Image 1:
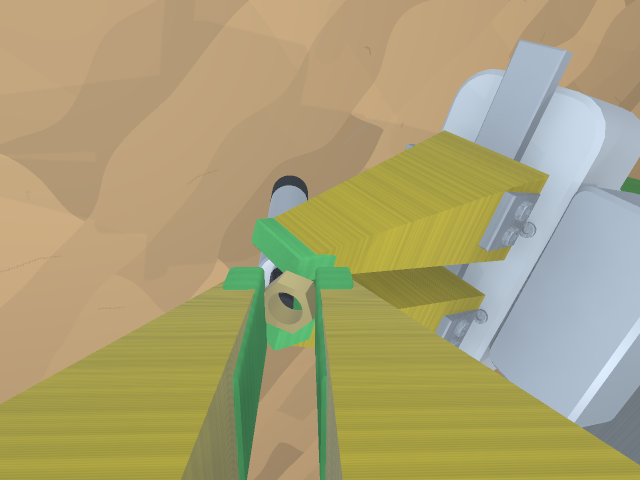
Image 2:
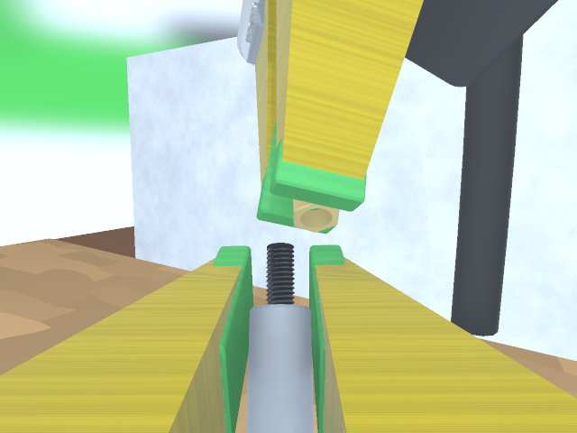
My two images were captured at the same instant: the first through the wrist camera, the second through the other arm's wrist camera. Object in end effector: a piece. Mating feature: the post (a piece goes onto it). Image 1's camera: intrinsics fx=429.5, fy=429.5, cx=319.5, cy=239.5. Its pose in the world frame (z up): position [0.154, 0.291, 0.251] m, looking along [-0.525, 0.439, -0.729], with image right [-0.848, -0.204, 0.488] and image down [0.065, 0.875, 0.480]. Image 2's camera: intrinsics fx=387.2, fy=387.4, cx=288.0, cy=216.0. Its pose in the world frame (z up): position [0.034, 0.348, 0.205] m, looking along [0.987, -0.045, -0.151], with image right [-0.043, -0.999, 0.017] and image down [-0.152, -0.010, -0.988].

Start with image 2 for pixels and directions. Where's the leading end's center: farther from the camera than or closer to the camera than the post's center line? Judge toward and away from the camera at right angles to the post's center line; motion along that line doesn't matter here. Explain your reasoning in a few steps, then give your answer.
Image 2: leading end at (316, 218), post at (280, 246)
Image 1: leading end at (294, 295), post at (279, 307)
Let g be the gap along the axis, d the offset away from image 2's camera, and s the offset to the right in image 2
s ≈ 7.7 mm
In image 2 it looks 5.8 mm out along the axis: 0.97 g - 0.26 d + 0.01 s = 5.8
In image 1 it looks 2.6 mm across the axis (right is positive): -0.99 d + 0.16 s = 2.6
Solving: g = 5.5 mm, d = -1.4 mm
=> closer
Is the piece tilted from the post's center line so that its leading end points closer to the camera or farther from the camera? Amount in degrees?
closer, 19 deg
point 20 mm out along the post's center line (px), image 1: (273, 376)
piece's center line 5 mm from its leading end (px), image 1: (285, 308)
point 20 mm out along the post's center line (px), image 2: (280, 161)
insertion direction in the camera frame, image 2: [0.01, 0.94, -0.33]
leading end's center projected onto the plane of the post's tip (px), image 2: (317, 243)
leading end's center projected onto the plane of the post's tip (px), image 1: (295, 279)
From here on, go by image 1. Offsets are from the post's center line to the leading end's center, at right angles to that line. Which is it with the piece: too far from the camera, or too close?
Too close to the camera, 7.3 mm.
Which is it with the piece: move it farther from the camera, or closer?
Move it farther from the camera, 7.3 mm.
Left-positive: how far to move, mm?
2.8 mm
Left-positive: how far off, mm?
-2.8 mm
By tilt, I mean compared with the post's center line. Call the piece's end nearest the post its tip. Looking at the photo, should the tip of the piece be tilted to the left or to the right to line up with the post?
To the left.
